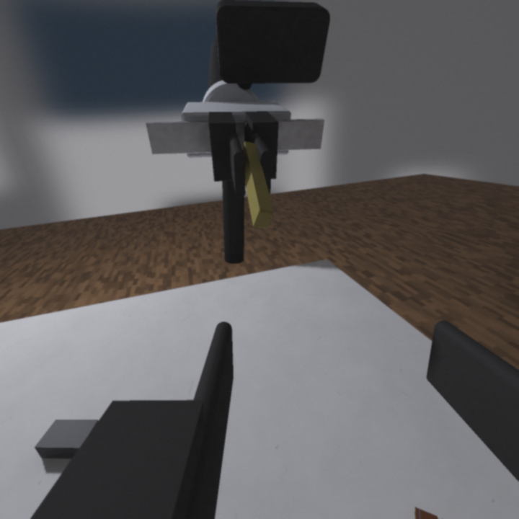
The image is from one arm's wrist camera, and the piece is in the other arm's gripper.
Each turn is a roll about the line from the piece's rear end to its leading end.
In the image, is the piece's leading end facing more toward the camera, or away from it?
Toward

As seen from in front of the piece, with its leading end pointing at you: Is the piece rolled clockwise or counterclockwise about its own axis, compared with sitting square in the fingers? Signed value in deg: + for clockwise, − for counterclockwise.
15
